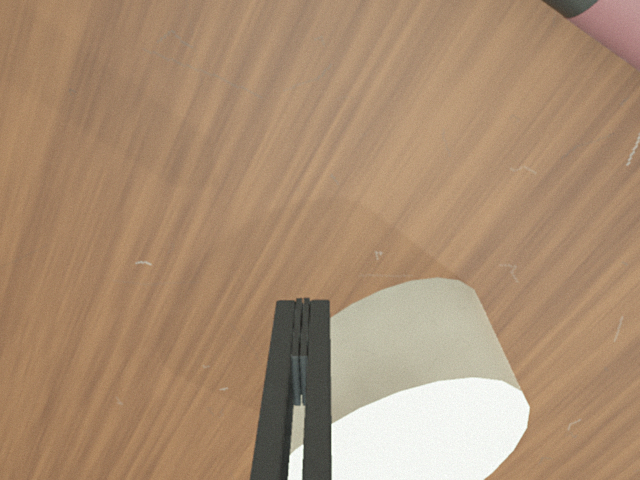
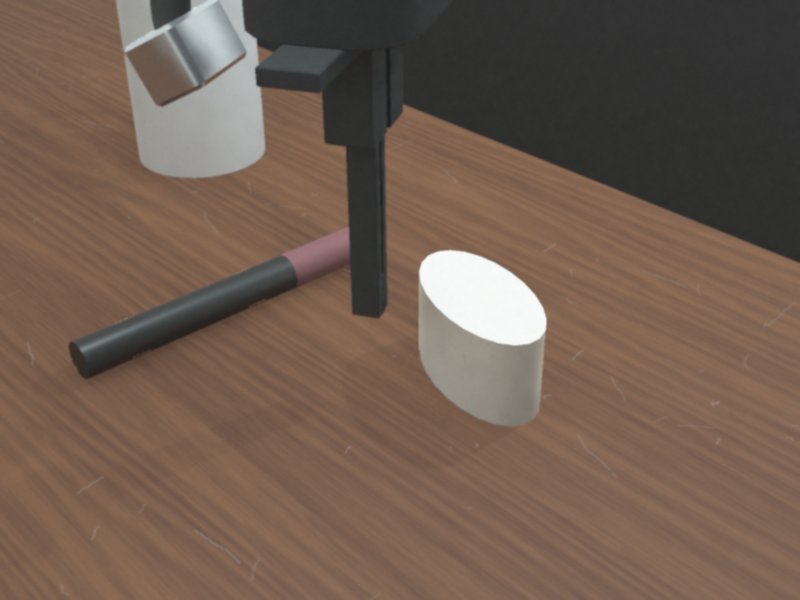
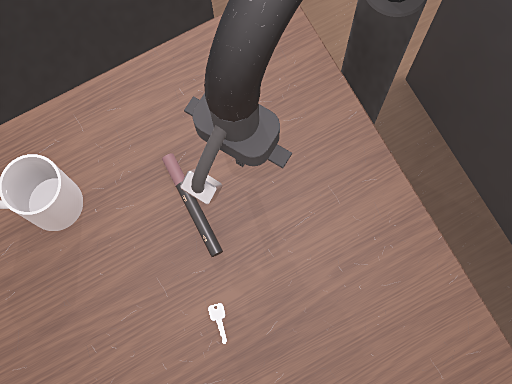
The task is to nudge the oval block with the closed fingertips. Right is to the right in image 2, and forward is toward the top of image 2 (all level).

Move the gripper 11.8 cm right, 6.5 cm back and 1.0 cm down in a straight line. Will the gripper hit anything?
Yes.
